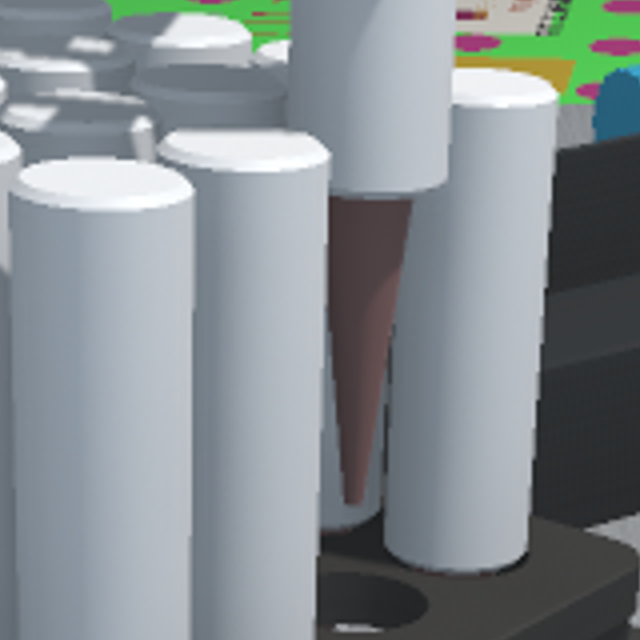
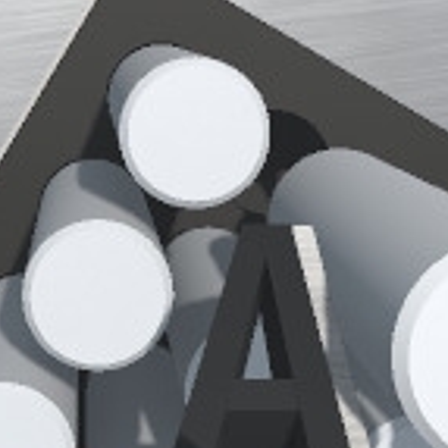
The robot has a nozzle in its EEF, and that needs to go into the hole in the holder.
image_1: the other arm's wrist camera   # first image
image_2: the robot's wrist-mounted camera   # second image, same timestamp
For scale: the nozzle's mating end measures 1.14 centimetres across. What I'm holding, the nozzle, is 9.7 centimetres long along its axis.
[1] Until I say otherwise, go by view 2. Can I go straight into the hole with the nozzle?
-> Yes. It's lined up and straight, so push it straight in.
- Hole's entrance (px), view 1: (350, 601)
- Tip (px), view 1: (353, 502)
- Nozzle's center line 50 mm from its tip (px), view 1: (370, 76)
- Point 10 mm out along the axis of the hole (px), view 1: (353, 523)
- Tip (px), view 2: (284, 177)
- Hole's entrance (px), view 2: (275, 165)
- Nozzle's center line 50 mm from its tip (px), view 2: (360, 237)
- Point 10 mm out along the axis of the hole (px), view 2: (285, 173)
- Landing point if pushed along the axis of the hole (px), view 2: (271, 166)
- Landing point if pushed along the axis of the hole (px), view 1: (349, 599)
